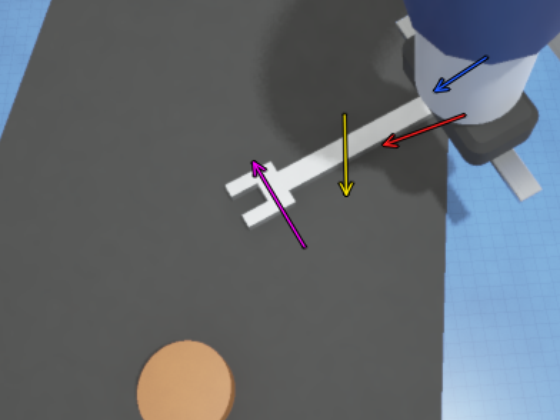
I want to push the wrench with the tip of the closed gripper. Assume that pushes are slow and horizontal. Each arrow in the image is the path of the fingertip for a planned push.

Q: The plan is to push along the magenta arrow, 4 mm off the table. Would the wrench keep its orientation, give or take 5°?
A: No
